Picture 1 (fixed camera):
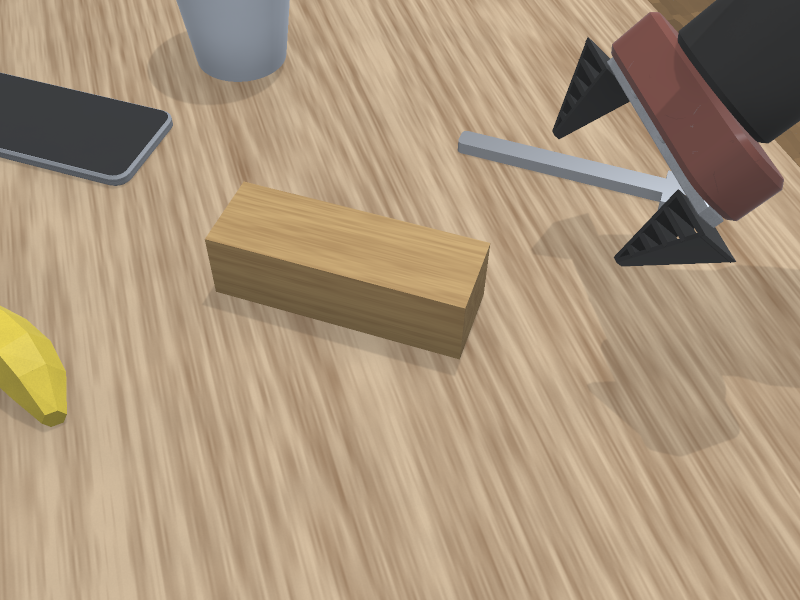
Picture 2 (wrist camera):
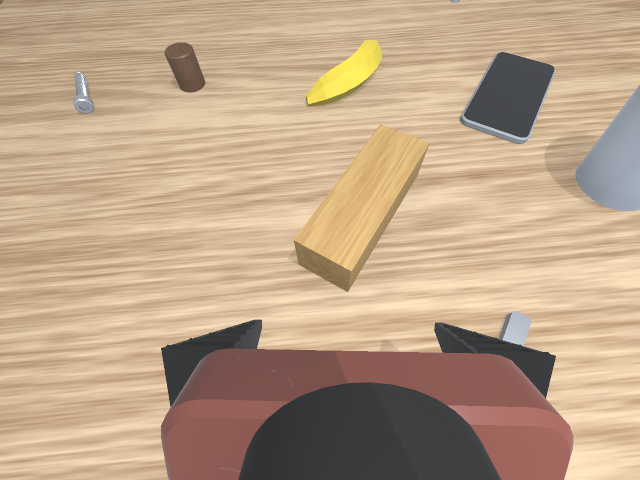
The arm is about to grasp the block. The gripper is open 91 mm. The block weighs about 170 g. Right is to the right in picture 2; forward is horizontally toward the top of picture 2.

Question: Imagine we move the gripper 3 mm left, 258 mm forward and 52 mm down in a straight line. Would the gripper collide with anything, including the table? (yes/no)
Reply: yes
